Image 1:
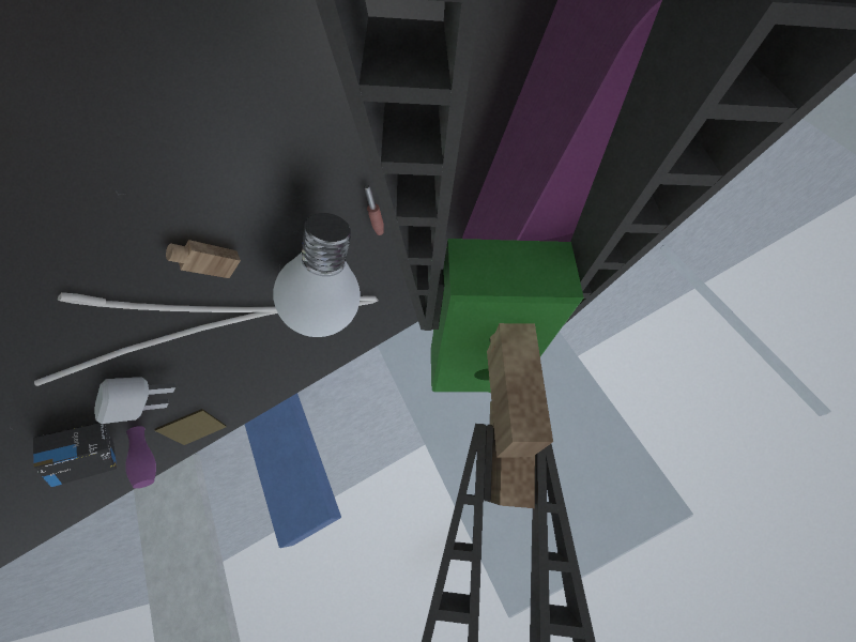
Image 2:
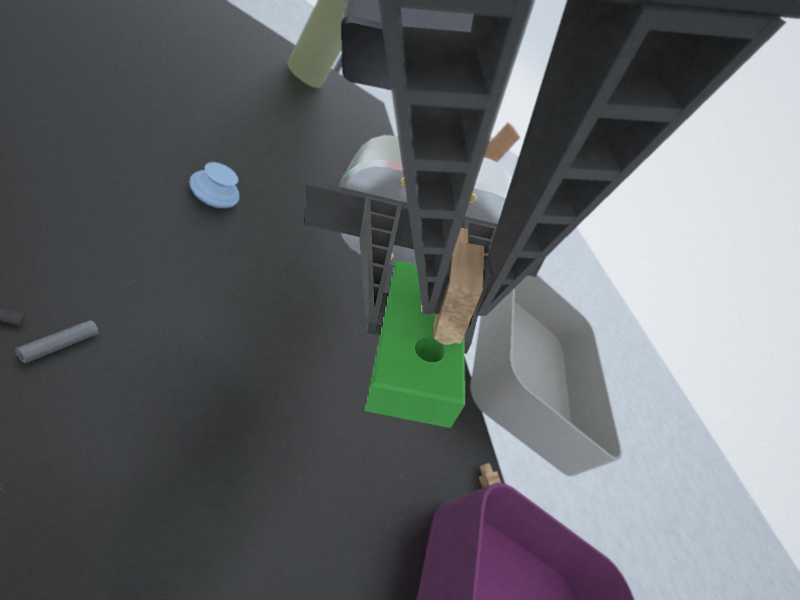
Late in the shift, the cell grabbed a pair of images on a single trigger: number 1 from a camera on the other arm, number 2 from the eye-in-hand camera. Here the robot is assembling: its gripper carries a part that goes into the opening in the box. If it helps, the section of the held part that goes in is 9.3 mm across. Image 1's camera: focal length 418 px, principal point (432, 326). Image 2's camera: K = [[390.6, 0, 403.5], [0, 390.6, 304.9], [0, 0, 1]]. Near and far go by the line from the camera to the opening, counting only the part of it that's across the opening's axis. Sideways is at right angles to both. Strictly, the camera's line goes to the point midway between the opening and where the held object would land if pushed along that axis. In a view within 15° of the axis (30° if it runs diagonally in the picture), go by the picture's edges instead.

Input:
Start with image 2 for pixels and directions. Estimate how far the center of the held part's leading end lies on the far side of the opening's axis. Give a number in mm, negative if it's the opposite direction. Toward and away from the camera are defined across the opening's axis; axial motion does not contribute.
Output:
7.7
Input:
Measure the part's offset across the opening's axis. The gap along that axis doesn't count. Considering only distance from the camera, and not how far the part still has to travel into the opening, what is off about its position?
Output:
It is too far from the camera
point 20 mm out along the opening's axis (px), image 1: (497, 442)
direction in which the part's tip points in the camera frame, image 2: [-0.08, 0.58, 0.81]
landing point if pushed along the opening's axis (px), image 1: (511, 365)
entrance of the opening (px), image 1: (490, 374)
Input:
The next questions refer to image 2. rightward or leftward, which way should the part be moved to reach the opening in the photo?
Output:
leftward
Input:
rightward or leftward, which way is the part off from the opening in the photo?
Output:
rightward
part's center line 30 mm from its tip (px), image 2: (464, 275)
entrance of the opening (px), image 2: (429, 349)
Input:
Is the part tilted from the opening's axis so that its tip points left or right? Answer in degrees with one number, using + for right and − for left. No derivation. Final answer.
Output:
3
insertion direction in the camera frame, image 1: [-0.02, -0.88, 0.47]
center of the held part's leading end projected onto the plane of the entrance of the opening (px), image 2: (444, 336)
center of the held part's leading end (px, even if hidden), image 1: (511, 371)
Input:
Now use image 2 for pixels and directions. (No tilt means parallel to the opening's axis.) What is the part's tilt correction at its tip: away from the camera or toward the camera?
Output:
The tip needs 10° toward the camera.
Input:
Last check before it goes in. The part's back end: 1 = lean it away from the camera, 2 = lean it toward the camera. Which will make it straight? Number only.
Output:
1
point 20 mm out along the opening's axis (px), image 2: (446, 307)
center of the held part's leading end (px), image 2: (445, 333)
